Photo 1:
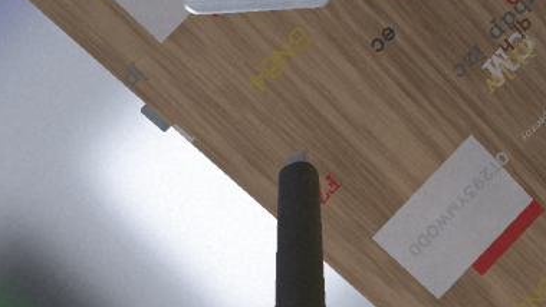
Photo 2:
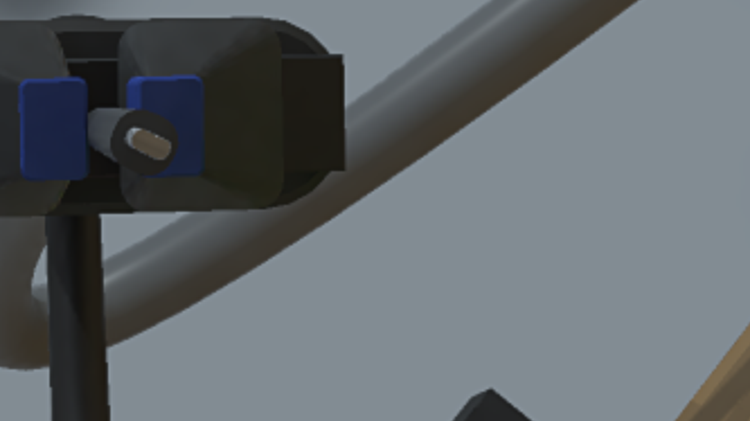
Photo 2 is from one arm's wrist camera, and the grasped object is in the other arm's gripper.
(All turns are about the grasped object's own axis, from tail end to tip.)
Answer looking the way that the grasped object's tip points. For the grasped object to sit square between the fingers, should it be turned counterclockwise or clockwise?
clockwise
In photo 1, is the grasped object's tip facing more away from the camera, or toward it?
away
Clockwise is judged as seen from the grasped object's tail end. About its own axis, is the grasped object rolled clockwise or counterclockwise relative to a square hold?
counterclockwise
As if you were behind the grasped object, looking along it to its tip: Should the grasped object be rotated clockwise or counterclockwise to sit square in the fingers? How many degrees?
clockwise, 26°
